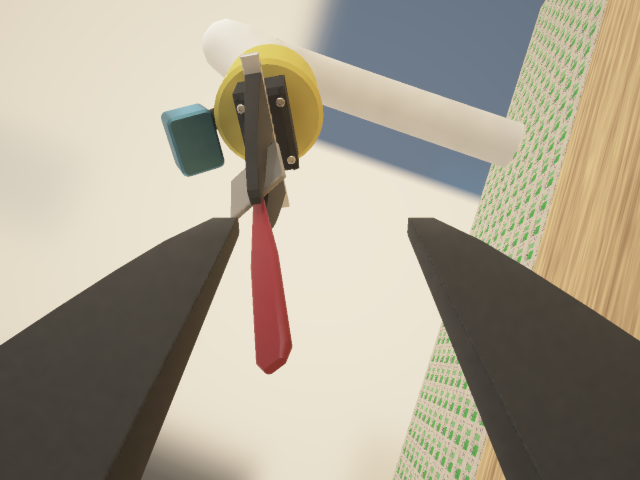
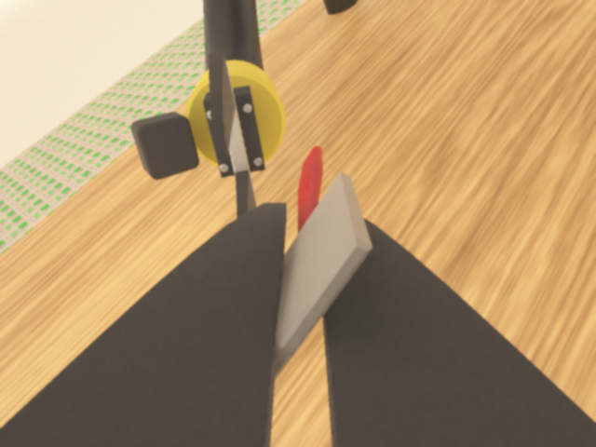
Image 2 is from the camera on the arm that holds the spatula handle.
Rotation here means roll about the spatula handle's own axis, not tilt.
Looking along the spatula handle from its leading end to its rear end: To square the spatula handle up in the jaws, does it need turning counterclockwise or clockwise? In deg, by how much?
Clockwise, 32.1°
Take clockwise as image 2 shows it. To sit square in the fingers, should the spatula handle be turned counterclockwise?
Yes
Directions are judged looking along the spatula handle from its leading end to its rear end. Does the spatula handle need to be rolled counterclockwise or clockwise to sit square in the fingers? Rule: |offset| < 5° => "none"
Clockwise
